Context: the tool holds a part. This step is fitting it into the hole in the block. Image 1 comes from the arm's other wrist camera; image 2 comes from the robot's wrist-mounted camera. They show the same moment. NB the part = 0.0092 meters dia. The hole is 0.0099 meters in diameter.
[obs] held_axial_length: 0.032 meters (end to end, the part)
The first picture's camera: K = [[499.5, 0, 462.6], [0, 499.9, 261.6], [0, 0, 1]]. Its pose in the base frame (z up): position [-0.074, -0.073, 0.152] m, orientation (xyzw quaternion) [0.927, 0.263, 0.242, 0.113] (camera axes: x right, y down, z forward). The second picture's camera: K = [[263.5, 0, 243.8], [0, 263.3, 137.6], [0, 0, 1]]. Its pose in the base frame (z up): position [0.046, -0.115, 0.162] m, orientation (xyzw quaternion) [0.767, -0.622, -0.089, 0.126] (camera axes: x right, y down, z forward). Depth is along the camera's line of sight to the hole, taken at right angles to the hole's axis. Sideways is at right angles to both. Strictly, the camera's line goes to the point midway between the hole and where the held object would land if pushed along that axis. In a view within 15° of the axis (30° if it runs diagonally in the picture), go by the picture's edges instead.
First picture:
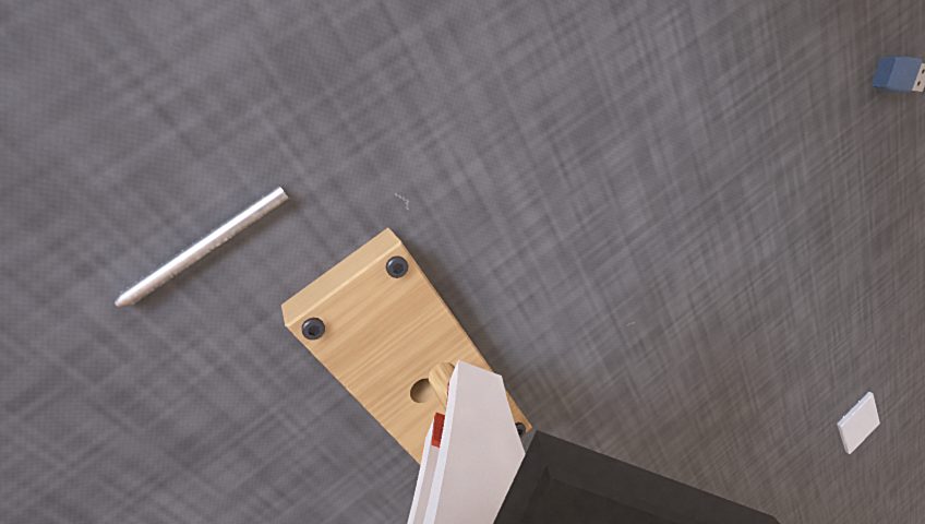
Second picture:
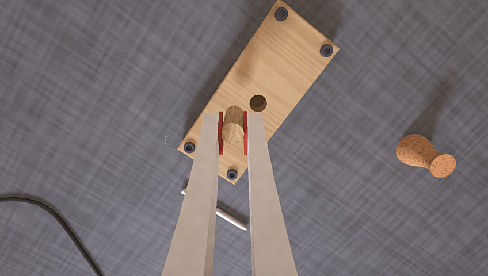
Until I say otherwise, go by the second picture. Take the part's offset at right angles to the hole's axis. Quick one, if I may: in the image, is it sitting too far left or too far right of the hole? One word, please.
left
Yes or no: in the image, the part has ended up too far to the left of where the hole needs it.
Yes
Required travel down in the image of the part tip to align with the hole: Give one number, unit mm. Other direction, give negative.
-3
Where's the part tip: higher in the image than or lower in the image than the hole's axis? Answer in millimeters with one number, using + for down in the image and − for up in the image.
3
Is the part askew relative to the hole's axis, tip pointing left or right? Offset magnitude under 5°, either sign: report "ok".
ok
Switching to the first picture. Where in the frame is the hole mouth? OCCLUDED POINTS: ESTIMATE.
[423, 390]
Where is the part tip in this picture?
[442, 375]
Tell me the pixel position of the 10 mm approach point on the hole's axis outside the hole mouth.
[433, 407]
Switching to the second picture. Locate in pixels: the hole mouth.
[258, 103]
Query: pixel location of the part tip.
[234, 114]
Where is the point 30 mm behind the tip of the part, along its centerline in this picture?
[232, 132]
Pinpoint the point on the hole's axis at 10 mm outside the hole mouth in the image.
[259, 106]
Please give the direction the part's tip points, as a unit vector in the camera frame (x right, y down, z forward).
[-0.01, -0.34, 0.94]
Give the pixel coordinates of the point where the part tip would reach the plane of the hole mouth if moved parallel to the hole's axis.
[234, 109]
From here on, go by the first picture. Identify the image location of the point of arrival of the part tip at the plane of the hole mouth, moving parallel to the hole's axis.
[429, 355]
